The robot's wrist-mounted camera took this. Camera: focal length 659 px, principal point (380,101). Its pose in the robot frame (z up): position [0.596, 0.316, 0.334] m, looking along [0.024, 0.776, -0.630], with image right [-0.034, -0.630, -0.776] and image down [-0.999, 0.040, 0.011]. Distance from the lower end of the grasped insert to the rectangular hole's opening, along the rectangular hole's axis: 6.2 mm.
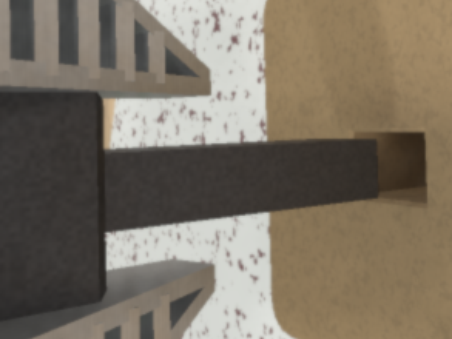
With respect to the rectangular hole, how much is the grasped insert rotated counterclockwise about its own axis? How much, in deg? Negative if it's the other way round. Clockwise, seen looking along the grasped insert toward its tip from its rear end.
0
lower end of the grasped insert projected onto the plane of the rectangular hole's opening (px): (382,163)
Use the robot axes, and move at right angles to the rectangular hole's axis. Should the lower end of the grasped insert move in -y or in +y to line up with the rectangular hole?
-y
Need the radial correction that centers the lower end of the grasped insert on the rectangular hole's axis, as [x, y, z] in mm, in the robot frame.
[-0.3, -0.8, 0.0]
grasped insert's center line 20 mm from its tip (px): (220,177)
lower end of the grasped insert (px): (348,166)
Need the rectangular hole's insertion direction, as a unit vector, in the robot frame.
[0.00, 0.00, -1.00]
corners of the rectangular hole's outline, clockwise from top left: (350,132), (422,131), (424,204), (352,195)
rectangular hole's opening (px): (385,165)
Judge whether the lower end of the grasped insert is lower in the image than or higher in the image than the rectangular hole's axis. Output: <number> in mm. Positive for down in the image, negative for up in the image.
-0.4
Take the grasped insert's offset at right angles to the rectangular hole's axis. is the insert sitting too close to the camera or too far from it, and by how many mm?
too far from the camera, 0.7 mm
